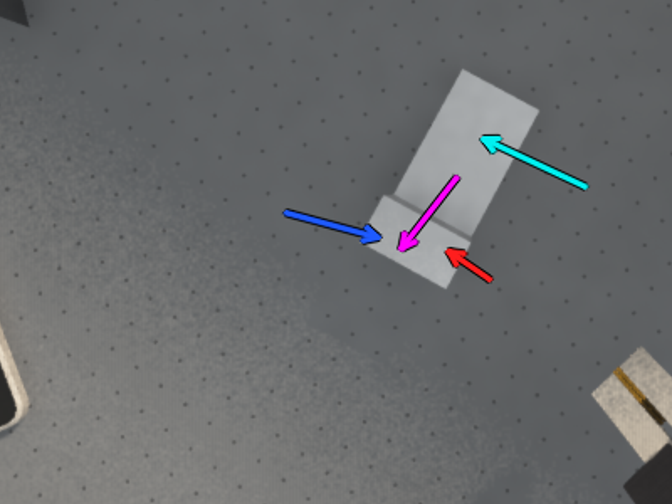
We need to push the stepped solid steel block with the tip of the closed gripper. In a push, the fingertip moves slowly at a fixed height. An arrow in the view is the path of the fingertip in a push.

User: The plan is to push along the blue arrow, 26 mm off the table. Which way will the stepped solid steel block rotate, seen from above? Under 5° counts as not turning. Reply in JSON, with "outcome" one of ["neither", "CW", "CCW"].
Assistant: {"outcome": "CCW"}
